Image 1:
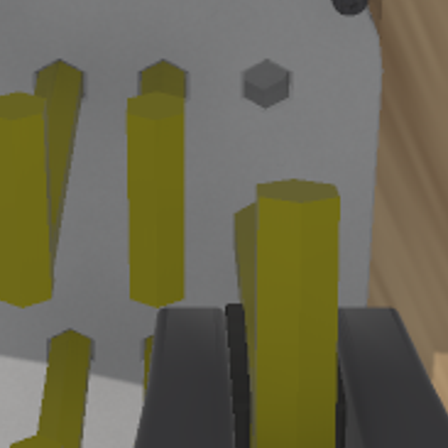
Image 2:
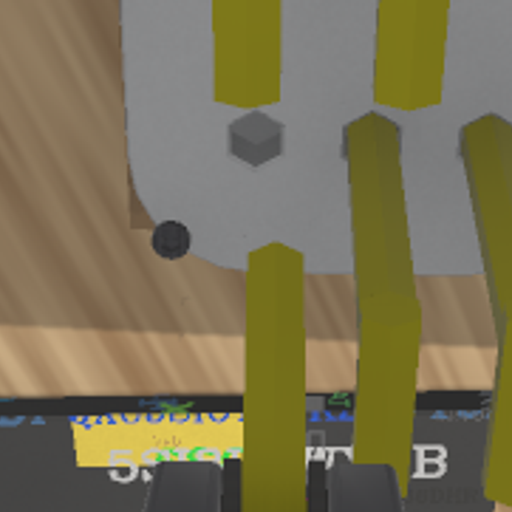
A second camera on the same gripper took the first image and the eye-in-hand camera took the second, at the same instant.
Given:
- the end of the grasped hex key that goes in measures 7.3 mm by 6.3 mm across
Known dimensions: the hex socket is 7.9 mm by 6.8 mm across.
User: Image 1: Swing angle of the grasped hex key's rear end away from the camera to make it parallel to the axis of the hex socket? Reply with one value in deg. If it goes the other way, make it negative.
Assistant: 14
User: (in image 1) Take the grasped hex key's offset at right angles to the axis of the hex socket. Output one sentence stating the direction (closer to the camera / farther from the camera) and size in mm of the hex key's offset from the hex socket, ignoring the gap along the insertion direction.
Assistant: The hex key is 2 mm farther from the camera.
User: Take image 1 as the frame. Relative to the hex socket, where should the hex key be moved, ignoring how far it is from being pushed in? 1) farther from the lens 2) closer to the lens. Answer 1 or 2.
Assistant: 2
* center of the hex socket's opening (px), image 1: (266, 86)
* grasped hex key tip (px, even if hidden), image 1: (259, 227)
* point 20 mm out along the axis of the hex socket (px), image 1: (275, 149)
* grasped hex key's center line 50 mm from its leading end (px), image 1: (287, 395)
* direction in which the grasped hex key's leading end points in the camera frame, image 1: [0.01, -0.16, 0.99]
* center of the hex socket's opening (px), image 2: (255, 141)
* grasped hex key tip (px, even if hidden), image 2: (275, 262)
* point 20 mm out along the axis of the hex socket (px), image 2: (252, 213)
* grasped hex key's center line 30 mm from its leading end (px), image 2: (273, 471)
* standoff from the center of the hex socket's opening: 36 mm
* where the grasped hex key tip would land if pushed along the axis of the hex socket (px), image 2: (278, 124)
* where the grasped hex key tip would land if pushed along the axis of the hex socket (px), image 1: (246, 100)
